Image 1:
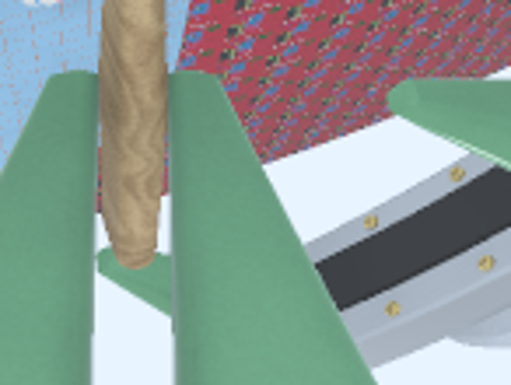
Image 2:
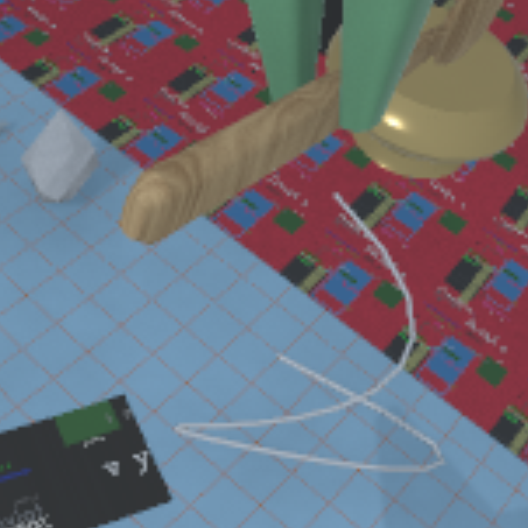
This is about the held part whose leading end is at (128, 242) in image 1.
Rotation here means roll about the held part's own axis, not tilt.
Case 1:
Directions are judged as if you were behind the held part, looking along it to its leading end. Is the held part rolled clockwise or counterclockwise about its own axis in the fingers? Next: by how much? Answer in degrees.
Counterclockwise, 18 degrees
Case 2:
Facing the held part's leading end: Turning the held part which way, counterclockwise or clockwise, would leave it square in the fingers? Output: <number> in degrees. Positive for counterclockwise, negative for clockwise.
18
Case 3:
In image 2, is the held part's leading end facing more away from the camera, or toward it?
Toward
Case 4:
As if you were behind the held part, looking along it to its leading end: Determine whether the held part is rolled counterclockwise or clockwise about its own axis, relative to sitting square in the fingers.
Counterclockwise
